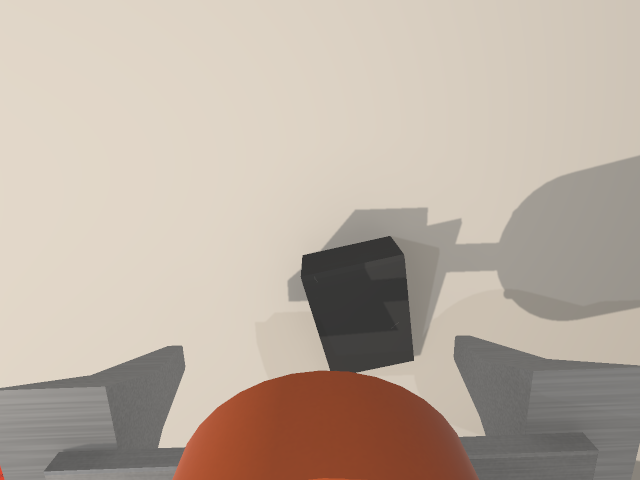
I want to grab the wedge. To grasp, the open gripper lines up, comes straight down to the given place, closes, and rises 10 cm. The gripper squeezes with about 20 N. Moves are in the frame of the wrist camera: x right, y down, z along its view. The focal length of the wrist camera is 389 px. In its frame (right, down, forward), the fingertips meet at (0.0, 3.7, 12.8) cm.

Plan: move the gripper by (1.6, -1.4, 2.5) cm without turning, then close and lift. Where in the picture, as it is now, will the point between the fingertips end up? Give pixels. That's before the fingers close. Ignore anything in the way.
(359, 297)

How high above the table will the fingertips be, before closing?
0.5 cm

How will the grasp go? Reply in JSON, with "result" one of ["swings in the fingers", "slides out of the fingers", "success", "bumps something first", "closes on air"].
{"result": "success"}
